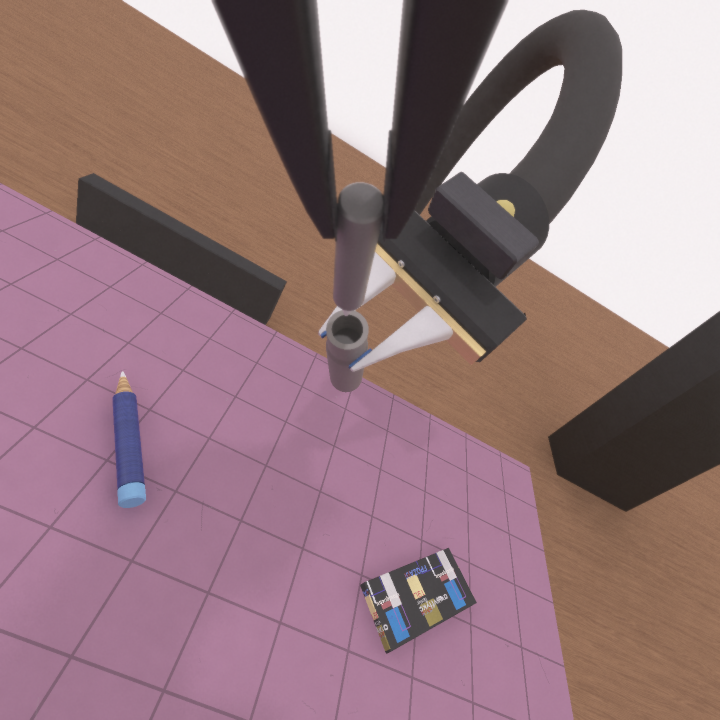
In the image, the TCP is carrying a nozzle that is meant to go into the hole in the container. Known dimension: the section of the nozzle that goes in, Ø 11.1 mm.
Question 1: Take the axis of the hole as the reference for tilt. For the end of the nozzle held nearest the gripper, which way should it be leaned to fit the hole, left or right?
left

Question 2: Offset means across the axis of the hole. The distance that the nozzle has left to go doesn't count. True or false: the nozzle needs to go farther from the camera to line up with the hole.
False

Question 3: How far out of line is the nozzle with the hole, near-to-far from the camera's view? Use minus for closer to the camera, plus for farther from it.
+4.8 mm

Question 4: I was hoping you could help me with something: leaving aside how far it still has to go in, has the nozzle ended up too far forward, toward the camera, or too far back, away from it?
back
